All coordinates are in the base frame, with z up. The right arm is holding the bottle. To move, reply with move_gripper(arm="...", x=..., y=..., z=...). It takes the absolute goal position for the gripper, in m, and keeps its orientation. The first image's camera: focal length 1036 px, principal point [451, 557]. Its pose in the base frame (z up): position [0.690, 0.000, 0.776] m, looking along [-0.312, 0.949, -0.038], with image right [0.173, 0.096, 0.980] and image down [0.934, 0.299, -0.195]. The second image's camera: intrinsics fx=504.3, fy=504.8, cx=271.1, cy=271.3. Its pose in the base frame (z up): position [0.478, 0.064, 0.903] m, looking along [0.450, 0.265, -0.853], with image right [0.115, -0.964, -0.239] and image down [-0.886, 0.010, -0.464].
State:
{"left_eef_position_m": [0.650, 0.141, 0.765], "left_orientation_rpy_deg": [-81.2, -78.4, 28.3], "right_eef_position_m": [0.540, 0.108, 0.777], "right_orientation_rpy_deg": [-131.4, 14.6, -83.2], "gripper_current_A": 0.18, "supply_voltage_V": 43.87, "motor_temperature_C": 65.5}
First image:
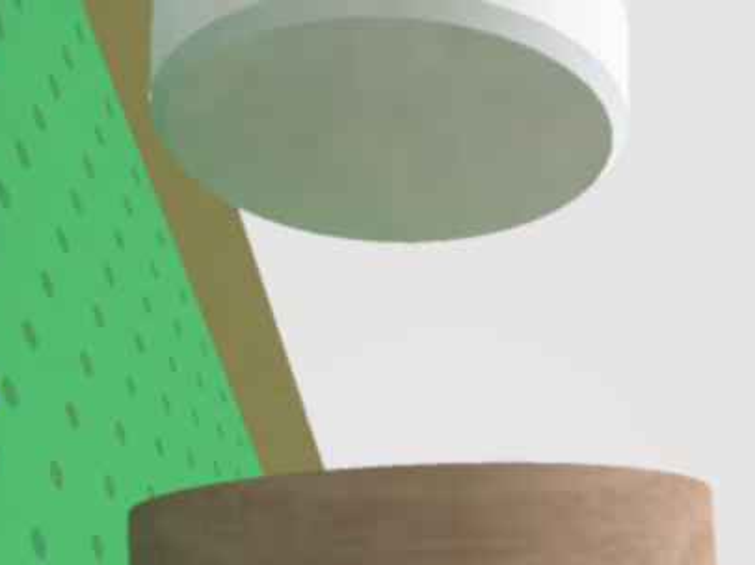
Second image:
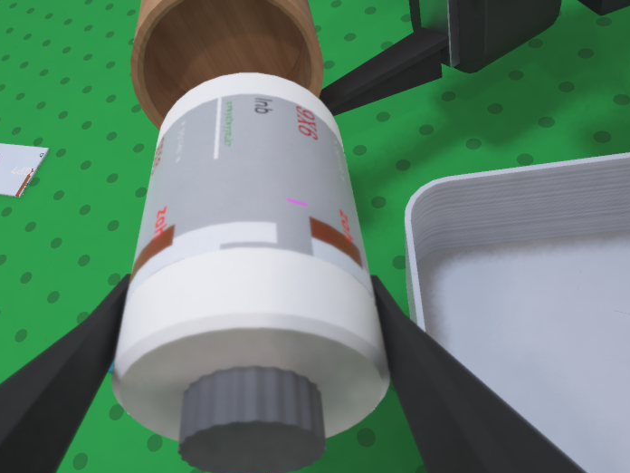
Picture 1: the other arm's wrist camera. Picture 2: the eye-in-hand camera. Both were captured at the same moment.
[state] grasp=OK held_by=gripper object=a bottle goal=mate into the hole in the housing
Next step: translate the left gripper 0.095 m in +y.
move_gripper(arm="left", x=0.650, y=0.236, z=0.765)
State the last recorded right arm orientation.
[-131.4, 14.6, -83.2]
